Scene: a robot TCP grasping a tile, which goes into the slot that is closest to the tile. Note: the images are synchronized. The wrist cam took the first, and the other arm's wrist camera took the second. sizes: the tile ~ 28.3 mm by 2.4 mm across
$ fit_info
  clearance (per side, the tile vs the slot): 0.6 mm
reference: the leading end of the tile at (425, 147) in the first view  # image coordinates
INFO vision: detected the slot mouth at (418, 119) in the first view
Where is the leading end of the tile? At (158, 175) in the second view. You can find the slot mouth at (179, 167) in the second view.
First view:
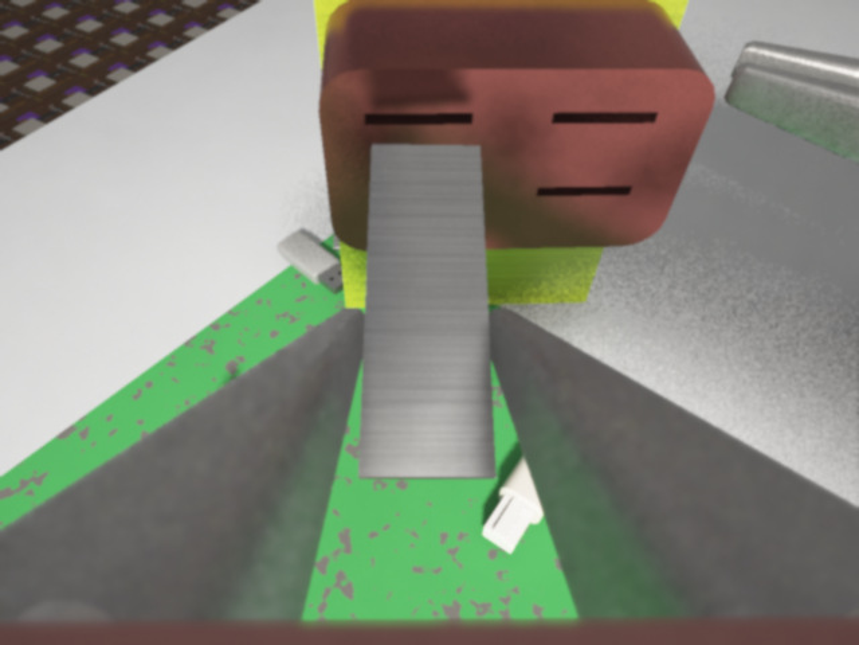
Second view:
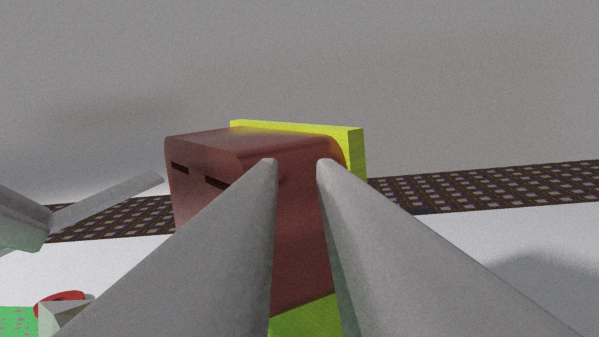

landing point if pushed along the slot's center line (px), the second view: (180, 170)

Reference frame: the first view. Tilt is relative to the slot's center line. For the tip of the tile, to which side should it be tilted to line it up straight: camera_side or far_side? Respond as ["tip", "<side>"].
["tip", "far_side"]

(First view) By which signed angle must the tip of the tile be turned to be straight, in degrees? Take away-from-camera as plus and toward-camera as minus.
+14.3°

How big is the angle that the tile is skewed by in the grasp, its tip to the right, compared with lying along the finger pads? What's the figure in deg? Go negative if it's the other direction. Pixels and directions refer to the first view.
0.0
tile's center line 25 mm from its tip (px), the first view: (426, 228)
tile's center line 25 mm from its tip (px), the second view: (105, 198)
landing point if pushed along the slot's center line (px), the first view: (423, 123)
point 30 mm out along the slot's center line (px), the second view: (114, 179)
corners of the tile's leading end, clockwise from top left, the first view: (371, 143), (480, 145), (479, 151), (372, 149)
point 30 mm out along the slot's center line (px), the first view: (425, 190)
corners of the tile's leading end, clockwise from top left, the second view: (151, 169), (163, 177), (165, 181), (153, 173)

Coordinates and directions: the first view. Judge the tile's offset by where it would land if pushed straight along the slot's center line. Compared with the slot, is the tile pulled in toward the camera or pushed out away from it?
Pushed out

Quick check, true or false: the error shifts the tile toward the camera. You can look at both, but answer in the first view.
False

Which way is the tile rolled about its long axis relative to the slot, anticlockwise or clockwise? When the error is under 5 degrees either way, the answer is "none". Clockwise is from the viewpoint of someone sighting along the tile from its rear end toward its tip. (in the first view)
none

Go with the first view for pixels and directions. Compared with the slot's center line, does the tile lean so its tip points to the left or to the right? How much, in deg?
4.2 degrees right
